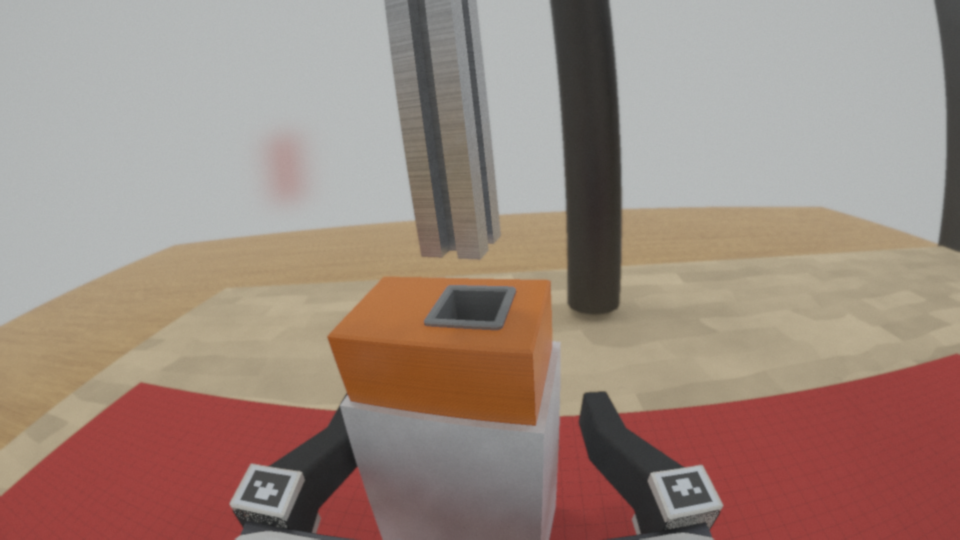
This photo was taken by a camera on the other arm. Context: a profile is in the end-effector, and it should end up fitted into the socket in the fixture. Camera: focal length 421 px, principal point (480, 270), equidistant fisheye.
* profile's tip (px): (462, 245)
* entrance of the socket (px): (471, 303)
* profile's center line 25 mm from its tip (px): (449, 143)
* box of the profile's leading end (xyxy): [421, 234, 501, 259]
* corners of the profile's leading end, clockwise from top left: (421, 256), (447, 234), (501, 235), (480, 259)
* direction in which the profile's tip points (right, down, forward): [0.10, 0.90, 0.42]
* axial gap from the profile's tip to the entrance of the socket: 18 mm
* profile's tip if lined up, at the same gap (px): (463, 241)
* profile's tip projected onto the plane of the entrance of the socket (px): (470, 308)
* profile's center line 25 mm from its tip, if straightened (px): (448, 143)
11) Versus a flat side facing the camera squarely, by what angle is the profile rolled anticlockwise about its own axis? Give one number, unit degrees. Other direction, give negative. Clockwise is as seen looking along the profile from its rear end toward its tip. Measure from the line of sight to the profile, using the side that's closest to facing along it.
-25
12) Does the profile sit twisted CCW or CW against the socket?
It sits twisted 6° CW.
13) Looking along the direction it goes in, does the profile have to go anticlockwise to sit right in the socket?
Yes
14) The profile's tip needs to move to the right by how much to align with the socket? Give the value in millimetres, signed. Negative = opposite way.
0
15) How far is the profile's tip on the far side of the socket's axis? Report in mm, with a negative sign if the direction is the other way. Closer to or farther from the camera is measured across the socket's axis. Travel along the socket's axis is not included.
-3
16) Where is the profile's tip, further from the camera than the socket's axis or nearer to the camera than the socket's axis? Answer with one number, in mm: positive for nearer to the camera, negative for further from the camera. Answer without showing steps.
3
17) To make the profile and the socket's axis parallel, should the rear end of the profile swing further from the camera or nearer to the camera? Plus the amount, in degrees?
0°
